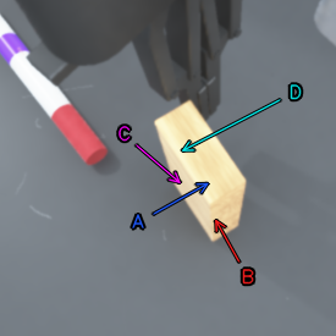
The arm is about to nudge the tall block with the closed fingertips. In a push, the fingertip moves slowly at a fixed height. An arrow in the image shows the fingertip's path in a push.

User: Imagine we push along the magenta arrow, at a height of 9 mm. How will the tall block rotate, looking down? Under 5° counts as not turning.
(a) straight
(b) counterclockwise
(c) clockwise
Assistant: a
